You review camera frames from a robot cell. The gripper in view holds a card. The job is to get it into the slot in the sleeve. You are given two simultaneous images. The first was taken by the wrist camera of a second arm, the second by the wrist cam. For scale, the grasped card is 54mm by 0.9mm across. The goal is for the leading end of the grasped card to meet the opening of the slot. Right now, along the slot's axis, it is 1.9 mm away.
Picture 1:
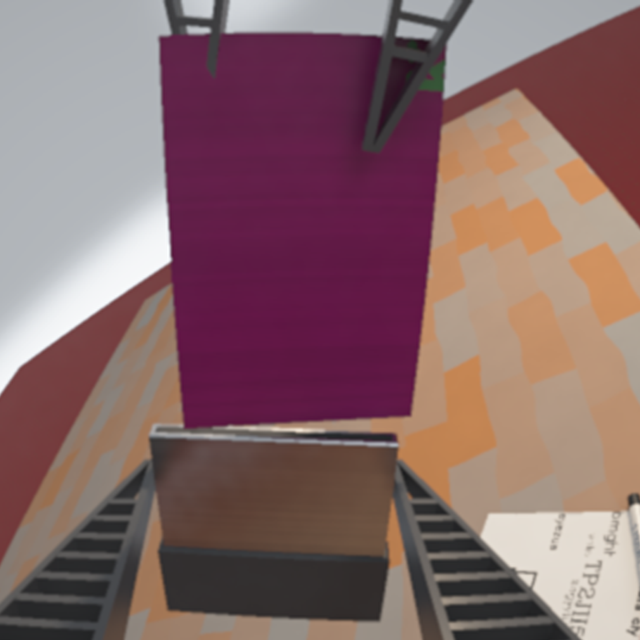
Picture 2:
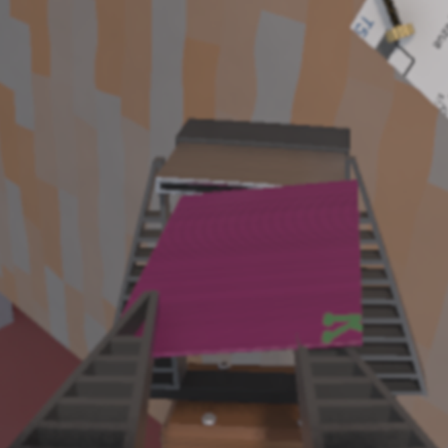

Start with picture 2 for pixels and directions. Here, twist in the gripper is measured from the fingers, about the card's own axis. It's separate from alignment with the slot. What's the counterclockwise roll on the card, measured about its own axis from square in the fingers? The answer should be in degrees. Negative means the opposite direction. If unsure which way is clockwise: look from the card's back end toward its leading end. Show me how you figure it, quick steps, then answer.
Across its leading end, its midline runs from (185, 196) to (353, 180)
Square in the fingers, that would run from (184, 182) to (353, 194)
So it's rolled about 10° counterclockwise
Answer: +10
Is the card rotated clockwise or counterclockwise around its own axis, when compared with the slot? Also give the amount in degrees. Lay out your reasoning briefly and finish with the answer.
Across its leading end, its midline runs from (185, 196) to (353, 180)
Matched to the slot, that would run from (184, 182) to (353, 194)
So it's rolled about 10° counterclockwise
Answer: counterclockwise, 10°
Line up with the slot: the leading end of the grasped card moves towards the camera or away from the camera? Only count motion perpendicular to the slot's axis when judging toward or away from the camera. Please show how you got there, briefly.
Picture 2: leading end at (268, 188), slot at (248, 191)
Picture 1: leading end at (299, 422), slot at (273, 433)
Let g be the gap along the axis, d the offset away from picture 2's camera, and s the offset to the right in picture 2
s ≈ 5.3 mm
In picture 2 it looks -2.9 mm out along the axis: 0.39 g + 0.92 d - 0.03 s = -2.9
In picture 1 it looks 2.6 mm out along the axis: 0.83 g - 0.53 d - 0.17 s = 2.6
Solving: g = 1.8 mm, d = -3.8 mm
Answer: away
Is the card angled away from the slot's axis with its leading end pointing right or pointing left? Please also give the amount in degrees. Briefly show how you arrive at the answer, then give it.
Leading end at (268, 188)
50 mm back along its center line: (248, 267)
If it were straight, that would be at (247, 264)
The difference has a component of 1.9 px right
At about 4.15 px/mm, that's 1.9 / 4.15 = 0.5 mm
Its back end leans asin(0.5 / 50) = 1° that way, so its leading end points left
Answer: left, 1°
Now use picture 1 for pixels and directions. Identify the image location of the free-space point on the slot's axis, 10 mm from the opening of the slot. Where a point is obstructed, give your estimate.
(272, 396)
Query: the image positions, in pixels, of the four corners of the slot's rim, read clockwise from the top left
(157, 426), (392, 434), (393, 441), (154, 432)
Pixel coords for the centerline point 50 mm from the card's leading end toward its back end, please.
(304, 212)
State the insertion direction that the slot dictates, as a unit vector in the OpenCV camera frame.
[0.00, 0.83, 0.56]
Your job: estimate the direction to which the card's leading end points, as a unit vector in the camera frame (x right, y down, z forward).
[0.00, 0.82, 0.57]
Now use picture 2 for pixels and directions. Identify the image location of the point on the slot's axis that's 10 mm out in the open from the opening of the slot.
(244, 204)
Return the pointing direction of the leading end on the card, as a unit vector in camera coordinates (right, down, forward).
[0.12, -0.49, 0.87]
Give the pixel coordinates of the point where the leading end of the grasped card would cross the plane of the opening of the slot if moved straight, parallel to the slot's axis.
(268, 185)
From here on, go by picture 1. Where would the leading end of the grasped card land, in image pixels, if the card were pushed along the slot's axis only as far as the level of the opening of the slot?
(299, 428)
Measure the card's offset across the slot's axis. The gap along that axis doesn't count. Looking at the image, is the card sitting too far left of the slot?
No
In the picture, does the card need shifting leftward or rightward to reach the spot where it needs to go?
It needs shifting leftward.
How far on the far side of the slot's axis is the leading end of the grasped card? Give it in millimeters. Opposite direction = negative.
+2.0
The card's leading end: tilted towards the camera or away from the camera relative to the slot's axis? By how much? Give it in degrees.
away, 1°
